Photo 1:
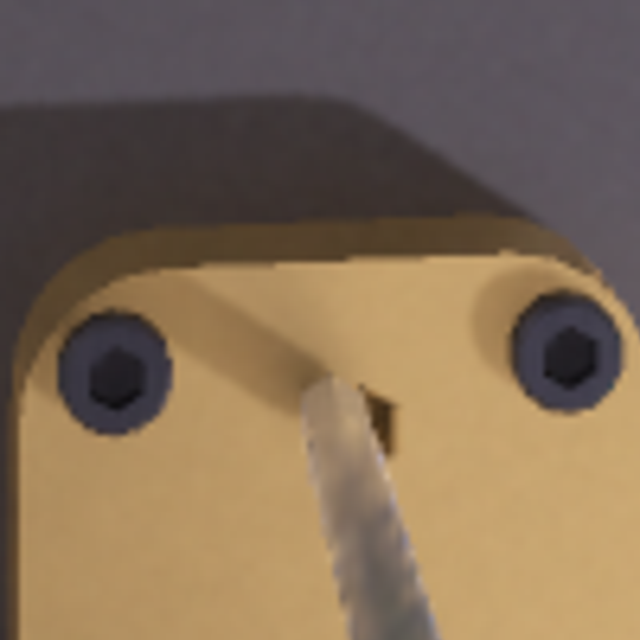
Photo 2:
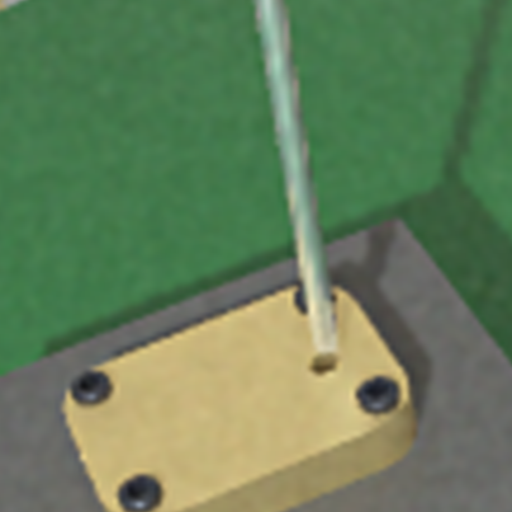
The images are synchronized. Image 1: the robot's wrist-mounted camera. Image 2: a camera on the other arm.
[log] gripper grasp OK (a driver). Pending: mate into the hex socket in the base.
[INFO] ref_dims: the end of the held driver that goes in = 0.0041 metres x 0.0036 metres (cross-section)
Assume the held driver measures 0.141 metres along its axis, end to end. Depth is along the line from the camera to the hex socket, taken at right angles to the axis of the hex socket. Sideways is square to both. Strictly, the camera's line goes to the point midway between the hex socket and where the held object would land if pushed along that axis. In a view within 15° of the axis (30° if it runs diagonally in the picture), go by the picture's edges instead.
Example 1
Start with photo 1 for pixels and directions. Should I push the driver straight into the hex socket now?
Not yet. Tilt the driver's rear end 5° away from the viewer, pivoting on its tip. Shift the driver 1.0 mm to the right and 2.2 mm away from the viewer. Then guide it straight in.
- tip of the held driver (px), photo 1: (330, 410)
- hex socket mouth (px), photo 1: (357, 431)
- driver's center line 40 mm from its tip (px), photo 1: (390, 622)
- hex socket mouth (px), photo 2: (323, 362)
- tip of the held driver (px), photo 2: (327, 346)
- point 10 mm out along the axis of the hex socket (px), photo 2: (311, 314)
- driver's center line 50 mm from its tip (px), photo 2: (279, 64)
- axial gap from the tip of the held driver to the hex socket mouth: 1.2 mm
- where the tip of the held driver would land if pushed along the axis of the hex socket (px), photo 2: (329, 352)
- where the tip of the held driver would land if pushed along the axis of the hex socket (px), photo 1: (327, 404)
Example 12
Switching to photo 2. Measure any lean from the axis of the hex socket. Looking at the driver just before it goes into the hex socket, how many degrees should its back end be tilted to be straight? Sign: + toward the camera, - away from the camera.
+4°
